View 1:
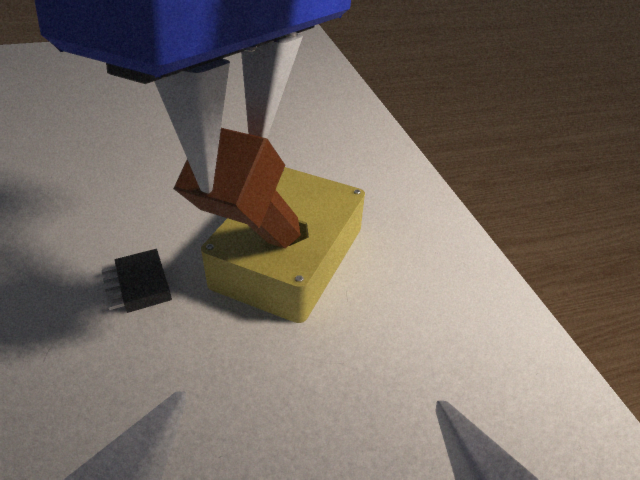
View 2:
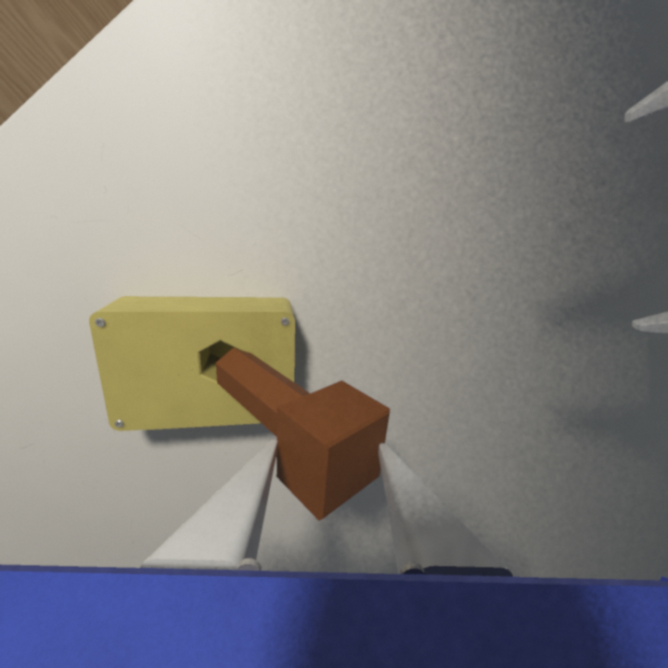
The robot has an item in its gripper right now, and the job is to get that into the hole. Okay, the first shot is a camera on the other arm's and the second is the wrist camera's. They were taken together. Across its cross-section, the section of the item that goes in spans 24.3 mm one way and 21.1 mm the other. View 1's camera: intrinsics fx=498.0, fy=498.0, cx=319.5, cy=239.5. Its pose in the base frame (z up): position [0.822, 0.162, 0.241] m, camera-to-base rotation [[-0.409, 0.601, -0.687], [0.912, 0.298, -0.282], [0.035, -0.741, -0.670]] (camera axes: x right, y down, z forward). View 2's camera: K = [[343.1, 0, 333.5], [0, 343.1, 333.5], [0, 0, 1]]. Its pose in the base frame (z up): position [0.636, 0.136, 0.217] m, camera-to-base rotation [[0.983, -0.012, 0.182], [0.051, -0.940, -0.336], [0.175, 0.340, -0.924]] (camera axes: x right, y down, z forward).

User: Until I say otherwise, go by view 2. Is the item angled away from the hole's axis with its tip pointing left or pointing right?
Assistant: left
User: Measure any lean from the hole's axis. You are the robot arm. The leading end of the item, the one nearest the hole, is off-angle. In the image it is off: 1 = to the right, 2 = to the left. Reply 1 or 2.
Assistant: 2
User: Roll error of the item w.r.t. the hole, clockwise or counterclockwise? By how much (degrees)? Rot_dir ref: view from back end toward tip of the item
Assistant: 0.0 deg
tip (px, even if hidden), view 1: (283, 230)
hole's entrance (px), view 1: (288, 230)
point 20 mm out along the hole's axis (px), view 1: (287, 205)
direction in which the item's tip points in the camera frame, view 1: [0.24, 0.30, 0.92]
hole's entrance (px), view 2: (221, 363)
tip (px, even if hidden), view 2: (234, 367)
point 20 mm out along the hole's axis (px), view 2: (216, 380)
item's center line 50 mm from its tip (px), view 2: (288, 409)
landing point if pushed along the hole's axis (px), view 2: (235, 362)
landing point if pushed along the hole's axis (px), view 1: (283, 237)
